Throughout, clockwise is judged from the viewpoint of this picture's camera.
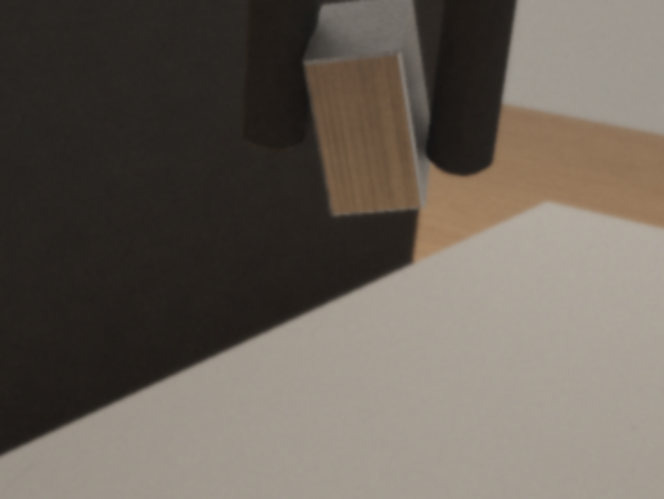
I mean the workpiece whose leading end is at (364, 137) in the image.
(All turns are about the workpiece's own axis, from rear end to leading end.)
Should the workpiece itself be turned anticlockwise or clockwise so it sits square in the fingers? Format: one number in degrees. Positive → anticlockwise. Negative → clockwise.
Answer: -14
